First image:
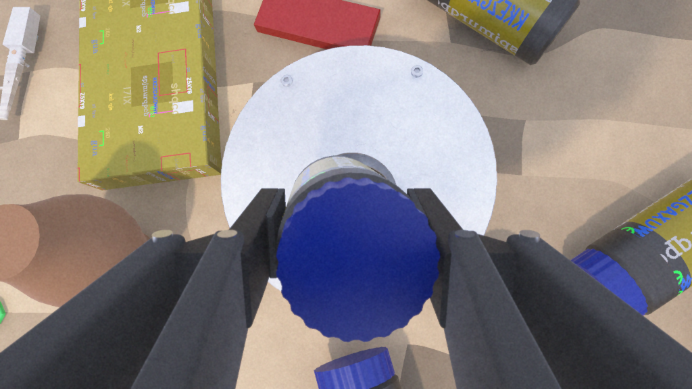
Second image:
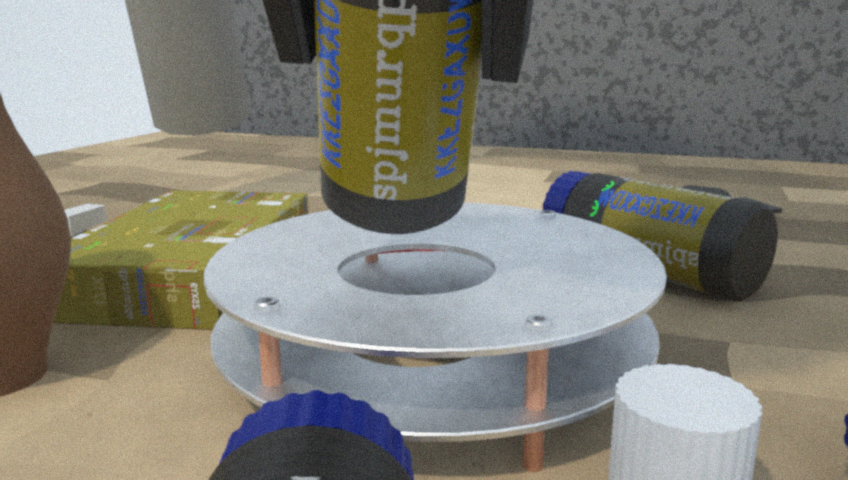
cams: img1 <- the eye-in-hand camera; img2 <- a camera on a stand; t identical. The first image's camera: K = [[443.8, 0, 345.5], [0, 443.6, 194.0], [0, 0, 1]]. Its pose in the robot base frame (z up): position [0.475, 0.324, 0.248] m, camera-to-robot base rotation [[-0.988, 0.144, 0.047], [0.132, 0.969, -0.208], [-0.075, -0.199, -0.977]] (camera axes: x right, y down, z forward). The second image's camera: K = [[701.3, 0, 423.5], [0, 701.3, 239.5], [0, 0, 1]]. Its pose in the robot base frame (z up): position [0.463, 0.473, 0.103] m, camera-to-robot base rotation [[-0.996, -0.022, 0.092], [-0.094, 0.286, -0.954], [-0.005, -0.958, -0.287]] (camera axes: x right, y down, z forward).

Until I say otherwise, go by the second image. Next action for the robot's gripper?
Tilt the held jar's top 3.3° to the left and 21.4° further from the camera, pivoting on its bottom. Move the held jar 6 mm to the right and 4 mm further from the camera. Then push it straight in.
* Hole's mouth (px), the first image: (351, 197)
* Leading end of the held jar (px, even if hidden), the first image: (336, 200)
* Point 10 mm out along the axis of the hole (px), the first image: (349, 193)
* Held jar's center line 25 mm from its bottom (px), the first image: (340, 210)
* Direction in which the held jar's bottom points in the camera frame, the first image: [-0.08, -0.14, 0.99]
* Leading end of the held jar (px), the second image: (393, 195)
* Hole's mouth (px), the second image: (416, 266)
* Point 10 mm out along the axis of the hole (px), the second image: (416, 233)
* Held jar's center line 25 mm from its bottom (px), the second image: (397, 113)
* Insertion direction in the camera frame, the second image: [0.01, 0.96, 0.29]
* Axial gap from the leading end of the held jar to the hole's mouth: 22 mm
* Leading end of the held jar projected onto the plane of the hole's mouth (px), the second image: (394, 271)
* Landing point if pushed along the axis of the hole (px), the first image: (340, 209)
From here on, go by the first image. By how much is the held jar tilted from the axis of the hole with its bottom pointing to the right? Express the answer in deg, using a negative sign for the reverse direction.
-8.5
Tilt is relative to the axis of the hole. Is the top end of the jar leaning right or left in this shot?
Right.
